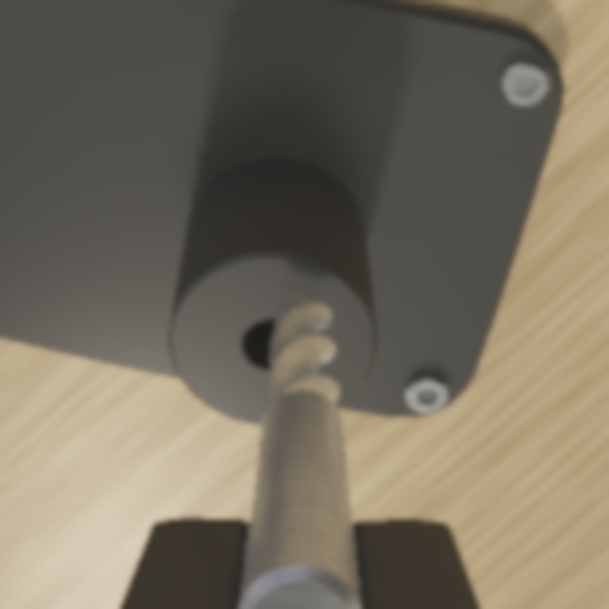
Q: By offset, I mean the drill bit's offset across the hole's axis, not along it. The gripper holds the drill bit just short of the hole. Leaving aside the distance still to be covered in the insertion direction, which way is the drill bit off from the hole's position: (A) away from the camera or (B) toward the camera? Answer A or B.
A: B
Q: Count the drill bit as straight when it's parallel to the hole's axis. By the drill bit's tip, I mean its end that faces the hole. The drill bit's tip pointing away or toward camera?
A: away
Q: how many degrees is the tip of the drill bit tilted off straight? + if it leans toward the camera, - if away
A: -19°
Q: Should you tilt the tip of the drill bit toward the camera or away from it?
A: toward
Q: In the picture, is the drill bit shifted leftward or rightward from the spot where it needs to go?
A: It's shifted rightward.
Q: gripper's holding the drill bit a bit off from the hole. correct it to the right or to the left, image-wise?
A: to the left
